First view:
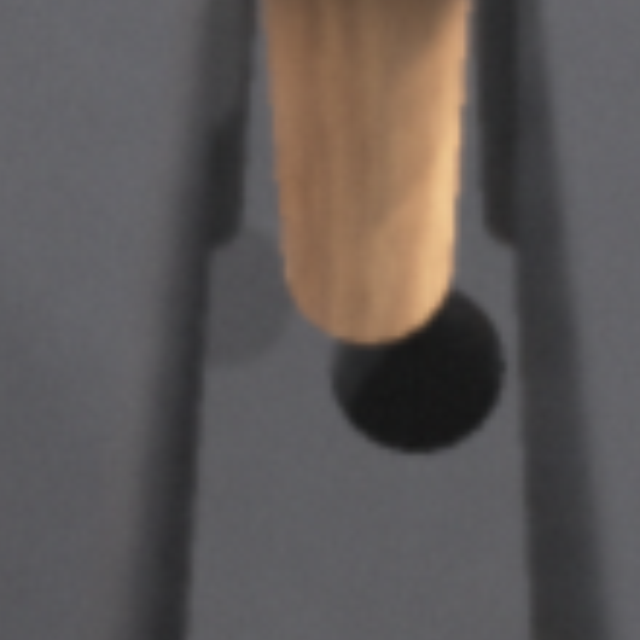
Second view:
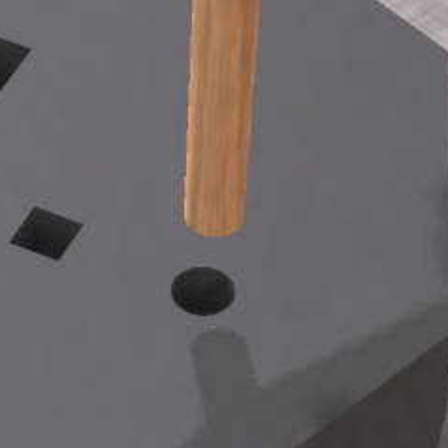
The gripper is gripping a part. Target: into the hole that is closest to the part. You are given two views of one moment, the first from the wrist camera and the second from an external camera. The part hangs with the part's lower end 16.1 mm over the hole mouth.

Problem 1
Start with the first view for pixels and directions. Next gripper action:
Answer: Move the part 2.4 mm to the right and 0.6 mm toward the bottom of the picture. Then slide it straight in.
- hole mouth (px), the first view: [417, 366]
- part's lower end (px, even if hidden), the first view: [367, 265]
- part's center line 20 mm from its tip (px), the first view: [366, 131]
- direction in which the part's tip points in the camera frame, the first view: [-0.02, 0.42, 0.91]
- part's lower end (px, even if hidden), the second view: [213, 219]
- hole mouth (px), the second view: [203, 291]
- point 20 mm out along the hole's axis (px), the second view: [208, 184]
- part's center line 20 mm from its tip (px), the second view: [220, 101]
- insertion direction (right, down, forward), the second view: [-0.03, 0.59, 0.81]
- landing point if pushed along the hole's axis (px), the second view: [209, 304]
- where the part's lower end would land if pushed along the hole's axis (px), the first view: [368, 354]

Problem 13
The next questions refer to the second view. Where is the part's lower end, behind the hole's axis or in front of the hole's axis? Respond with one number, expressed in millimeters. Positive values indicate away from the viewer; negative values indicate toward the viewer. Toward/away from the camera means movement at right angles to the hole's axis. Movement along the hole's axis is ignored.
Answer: -2.3

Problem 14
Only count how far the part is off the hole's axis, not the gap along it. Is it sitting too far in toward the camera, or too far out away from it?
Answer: Too far in toward the camera
